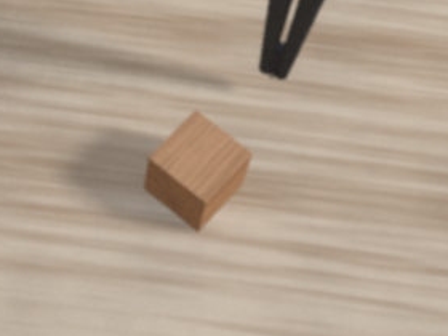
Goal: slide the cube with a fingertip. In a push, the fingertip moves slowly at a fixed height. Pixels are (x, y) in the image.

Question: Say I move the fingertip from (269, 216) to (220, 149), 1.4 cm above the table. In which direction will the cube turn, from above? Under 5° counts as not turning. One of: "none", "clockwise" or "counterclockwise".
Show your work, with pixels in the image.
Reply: In the image, it goes mostly up.
The center of mass is at (196, 171).
The push's line passes right of the center of mass.
Pushing up, right of the center of mass, turns it counterclockwise.
Answer: counterclockwise
